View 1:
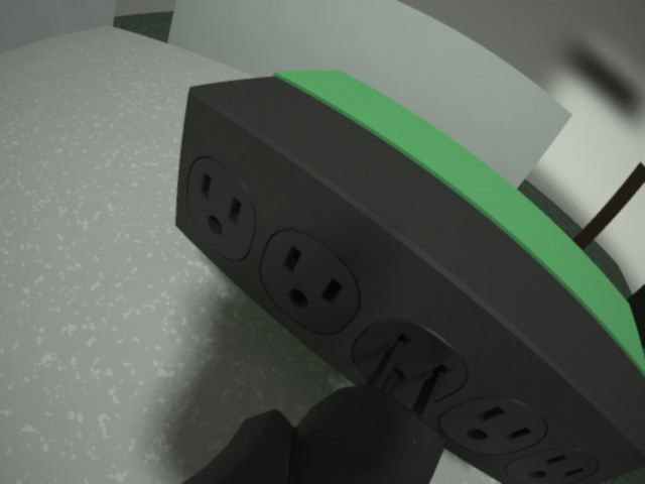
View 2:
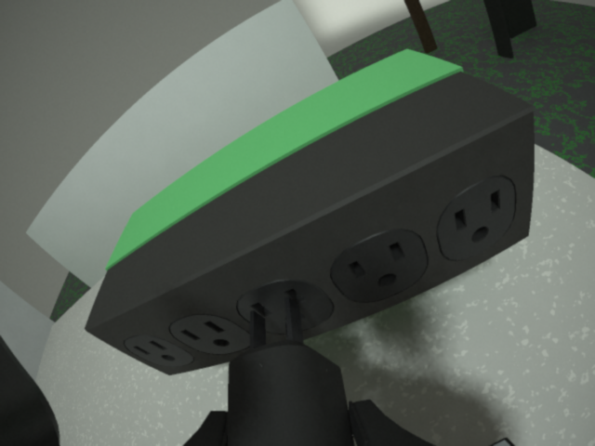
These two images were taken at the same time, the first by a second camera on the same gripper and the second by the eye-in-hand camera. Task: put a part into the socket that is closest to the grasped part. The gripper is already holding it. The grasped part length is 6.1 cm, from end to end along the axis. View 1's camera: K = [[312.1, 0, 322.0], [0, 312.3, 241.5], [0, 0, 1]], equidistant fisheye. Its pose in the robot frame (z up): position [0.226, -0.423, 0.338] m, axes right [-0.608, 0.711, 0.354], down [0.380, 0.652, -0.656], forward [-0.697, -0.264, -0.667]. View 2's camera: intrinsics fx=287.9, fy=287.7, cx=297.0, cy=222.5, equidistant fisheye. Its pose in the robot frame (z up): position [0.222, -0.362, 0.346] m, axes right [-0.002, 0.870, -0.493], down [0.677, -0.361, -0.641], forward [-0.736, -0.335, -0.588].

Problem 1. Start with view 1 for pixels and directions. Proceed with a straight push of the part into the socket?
No. Shift the part 1.5 mm farther from the camera. Then guide it straight in.
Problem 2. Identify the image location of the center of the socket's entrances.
[405, 367]
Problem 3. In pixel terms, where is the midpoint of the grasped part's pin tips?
[404, 370]
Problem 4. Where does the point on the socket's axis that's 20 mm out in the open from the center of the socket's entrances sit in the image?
[371, 429]
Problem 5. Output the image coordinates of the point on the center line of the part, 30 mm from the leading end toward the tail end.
[345, 472]
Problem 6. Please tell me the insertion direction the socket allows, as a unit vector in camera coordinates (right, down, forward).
[0.53, -0.45, 0.72]
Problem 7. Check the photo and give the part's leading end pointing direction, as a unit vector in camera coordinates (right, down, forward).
[0.53, -0.45, 0.72]
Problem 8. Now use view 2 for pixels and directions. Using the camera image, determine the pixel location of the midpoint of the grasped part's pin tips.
[283, 314]
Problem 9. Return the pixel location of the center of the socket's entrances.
[286, 310]
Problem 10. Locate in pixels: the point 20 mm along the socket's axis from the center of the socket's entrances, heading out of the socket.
[290, 366]
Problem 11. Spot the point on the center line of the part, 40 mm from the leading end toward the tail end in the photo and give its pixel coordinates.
[293, 439]
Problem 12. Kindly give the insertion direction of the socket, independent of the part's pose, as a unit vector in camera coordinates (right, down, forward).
[-0.09, -0.64, 0.77]
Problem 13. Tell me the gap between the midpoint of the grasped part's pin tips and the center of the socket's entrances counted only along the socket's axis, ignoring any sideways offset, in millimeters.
2.2 mm
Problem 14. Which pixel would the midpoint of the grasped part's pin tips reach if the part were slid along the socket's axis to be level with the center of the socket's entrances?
[282, 309]
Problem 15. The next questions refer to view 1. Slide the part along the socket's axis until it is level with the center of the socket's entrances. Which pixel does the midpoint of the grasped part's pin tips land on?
[407, 363]
